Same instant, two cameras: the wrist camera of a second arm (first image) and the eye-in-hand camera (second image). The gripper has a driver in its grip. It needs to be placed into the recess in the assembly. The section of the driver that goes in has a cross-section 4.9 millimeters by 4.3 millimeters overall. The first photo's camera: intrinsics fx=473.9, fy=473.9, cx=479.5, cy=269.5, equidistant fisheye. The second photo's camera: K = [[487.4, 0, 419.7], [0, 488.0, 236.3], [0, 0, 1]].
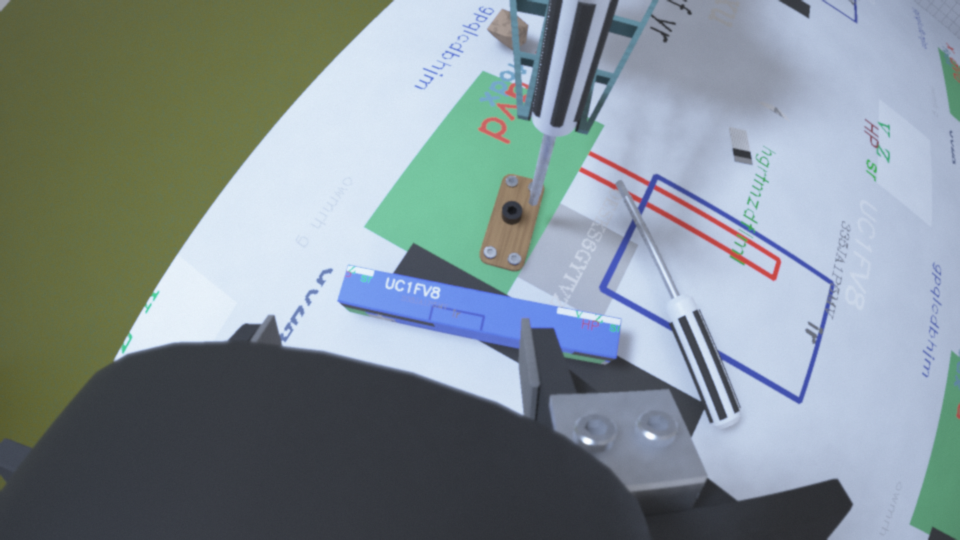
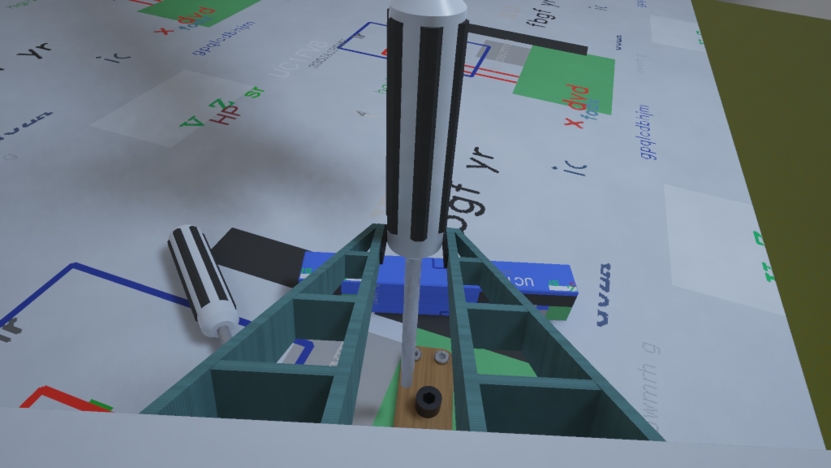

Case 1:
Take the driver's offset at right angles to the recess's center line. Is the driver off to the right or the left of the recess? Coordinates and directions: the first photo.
It's off to the right.
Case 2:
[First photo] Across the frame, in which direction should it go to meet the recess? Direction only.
left
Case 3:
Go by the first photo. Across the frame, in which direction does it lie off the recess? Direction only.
right
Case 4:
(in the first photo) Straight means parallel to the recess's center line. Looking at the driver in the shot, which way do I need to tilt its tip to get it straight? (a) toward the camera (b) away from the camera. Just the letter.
a
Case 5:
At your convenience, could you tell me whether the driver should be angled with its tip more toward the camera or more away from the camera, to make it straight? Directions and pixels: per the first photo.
Toward
